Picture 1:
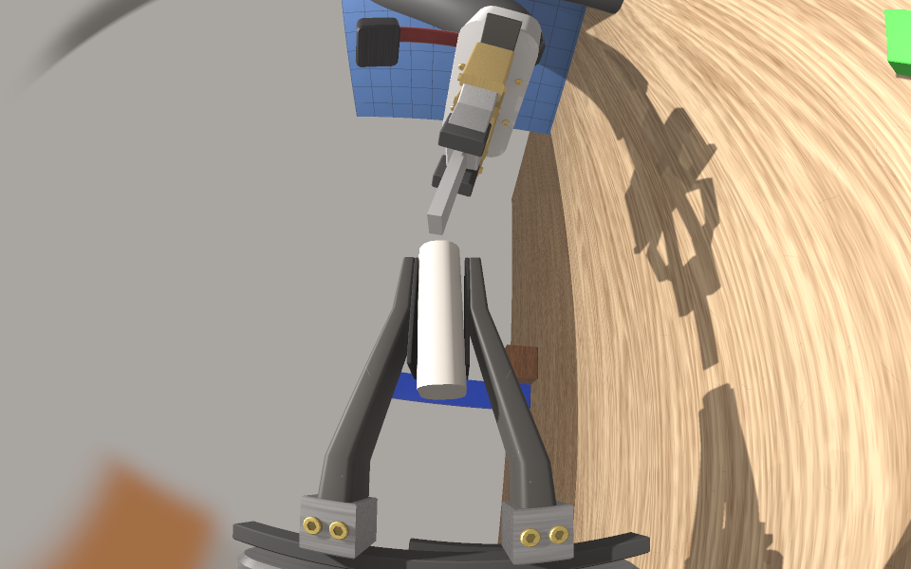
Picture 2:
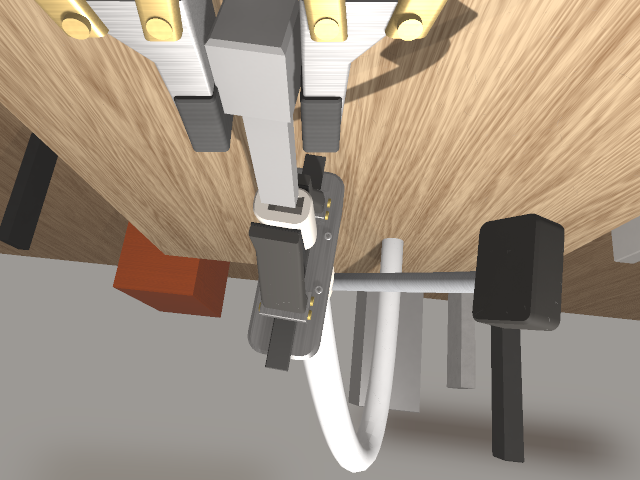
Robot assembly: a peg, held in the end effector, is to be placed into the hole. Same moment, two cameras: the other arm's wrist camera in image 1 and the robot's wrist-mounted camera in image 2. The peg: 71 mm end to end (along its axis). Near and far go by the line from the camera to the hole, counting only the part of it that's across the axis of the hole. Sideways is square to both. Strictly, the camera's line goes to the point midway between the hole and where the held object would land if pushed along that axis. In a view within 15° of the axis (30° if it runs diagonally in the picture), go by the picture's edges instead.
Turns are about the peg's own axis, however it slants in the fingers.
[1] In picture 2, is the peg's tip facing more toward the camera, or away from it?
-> Away
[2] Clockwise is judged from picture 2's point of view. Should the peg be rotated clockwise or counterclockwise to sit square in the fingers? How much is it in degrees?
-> Counterclockwise, 10°
